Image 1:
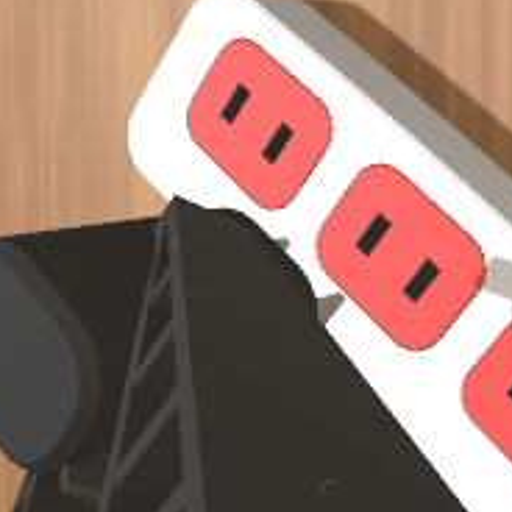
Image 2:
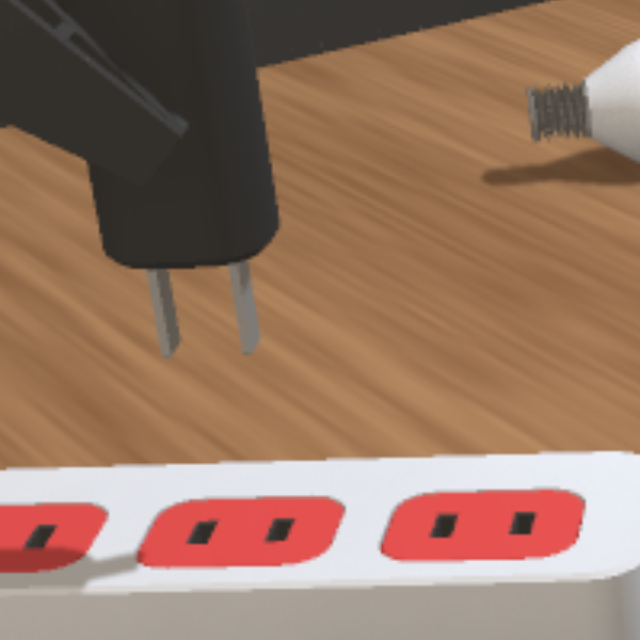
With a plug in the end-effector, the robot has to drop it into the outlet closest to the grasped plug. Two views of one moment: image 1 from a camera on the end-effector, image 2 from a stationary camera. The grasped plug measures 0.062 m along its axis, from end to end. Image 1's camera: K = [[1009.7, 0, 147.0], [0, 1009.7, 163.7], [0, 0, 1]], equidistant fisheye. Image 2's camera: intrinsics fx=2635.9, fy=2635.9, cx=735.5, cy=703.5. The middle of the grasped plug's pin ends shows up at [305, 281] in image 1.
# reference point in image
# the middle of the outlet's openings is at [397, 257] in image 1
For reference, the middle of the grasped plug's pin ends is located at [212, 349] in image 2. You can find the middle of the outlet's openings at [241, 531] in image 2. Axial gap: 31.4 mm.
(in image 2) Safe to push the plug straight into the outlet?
Yes. It's lined up and straight, so push it straight in.
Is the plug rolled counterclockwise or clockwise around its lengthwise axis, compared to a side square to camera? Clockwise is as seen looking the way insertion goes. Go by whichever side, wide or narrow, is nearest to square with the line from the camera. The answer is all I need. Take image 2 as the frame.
clockwise
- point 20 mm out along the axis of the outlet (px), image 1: [342, 272]
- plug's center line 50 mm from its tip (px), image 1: [80, 339]
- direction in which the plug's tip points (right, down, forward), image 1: [0.65, -0.05, 0.76]
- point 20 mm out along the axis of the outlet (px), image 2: [221, 417]
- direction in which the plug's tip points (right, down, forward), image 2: [0.06, 0.86, 0.50]
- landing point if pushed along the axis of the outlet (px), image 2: [242, 531]
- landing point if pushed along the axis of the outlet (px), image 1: [396, 256]
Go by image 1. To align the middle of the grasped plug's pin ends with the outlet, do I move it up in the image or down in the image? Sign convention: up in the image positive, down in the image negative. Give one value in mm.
-0.2
